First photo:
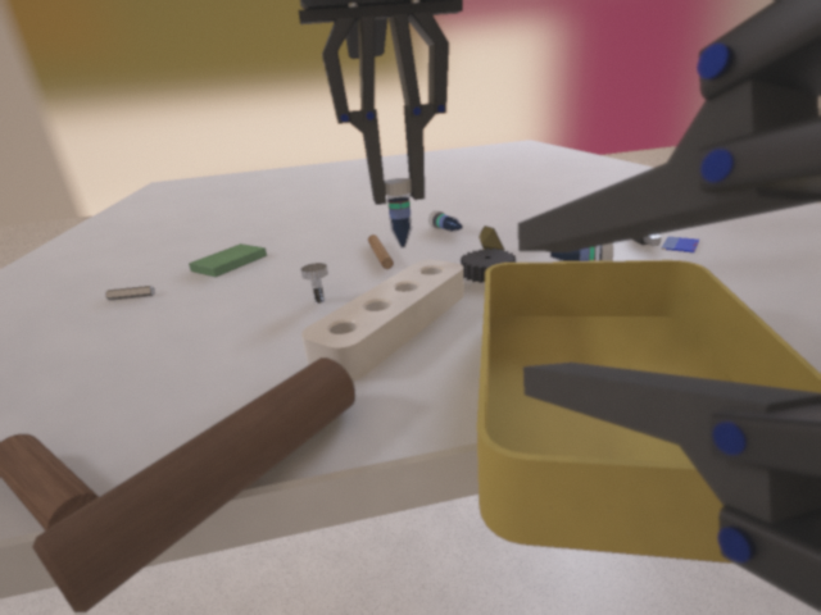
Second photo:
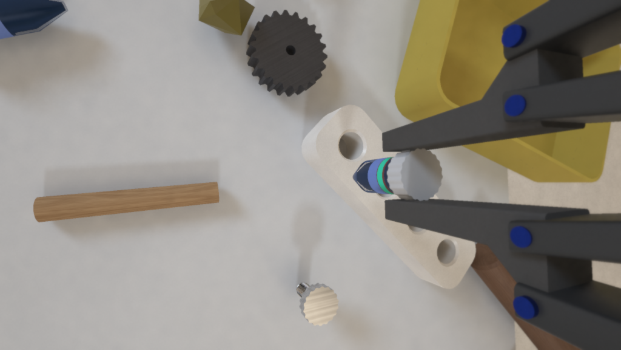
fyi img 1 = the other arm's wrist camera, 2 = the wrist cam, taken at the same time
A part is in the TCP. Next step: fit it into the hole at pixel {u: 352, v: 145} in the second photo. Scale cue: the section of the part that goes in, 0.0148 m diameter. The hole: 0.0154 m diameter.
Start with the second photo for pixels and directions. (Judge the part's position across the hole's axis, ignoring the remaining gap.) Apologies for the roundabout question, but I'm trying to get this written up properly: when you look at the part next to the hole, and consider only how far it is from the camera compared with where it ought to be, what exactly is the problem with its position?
It's too close to the camera

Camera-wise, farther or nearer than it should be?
Nearer

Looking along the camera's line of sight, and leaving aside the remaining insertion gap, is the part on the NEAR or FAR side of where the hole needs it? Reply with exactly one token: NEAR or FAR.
NEAR

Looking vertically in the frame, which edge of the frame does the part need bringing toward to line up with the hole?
The top edge

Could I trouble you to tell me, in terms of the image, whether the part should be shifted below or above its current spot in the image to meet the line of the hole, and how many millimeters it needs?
Above, 16.2 mm
